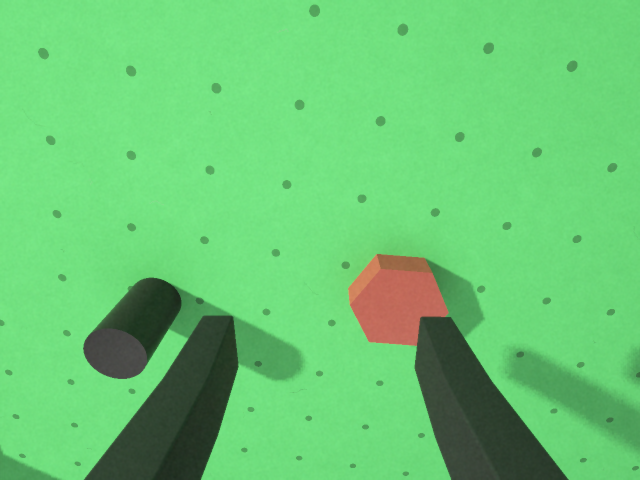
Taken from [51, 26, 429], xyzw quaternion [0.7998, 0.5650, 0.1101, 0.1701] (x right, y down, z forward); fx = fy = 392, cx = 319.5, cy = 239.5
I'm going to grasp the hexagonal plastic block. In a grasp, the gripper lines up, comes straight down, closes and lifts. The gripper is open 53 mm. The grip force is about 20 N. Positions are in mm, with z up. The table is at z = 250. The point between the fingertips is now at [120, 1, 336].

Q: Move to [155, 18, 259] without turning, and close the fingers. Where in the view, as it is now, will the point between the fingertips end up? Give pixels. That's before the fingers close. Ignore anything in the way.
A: [380, 289]

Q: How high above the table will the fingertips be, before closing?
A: 9 mm

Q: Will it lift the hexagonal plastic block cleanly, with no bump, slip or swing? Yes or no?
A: No

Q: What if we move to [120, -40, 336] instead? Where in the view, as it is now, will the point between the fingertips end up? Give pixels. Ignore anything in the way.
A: [199, 378]
